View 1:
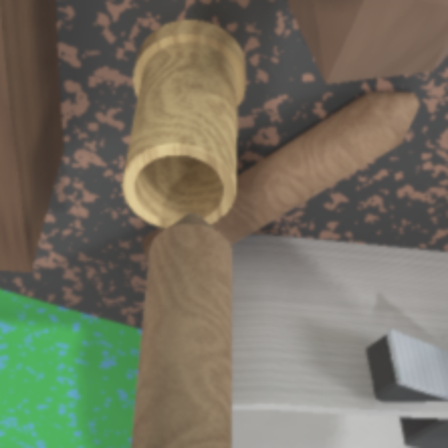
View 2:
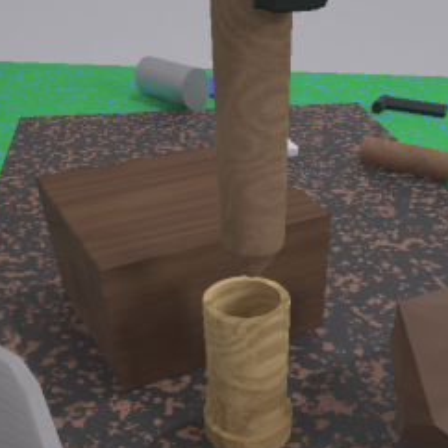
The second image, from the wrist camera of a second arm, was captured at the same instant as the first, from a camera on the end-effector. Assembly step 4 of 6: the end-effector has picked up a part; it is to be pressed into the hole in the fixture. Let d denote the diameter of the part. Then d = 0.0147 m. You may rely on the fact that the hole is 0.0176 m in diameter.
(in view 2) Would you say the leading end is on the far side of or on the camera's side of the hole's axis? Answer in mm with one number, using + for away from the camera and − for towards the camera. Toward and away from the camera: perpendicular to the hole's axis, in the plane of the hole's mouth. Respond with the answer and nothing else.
-3
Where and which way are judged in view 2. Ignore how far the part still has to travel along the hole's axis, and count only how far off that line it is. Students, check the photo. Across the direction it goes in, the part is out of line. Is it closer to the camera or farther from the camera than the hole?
Closer
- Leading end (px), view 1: (192, 219)
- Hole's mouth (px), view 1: (179, 190)
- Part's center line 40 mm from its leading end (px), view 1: (183, 401)
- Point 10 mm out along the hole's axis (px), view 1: (175, 225)
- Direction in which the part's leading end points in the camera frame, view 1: [0.00, -0.71, 0.71]
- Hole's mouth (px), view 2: (246, 298)
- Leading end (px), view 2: (252, 274)
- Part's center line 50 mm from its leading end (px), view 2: (251, 32)
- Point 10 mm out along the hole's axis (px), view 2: (245, 262)
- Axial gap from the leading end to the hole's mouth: 8 mm
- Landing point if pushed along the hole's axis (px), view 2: (252, 303)
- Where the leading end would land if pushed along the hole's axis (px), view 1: (194, 190)
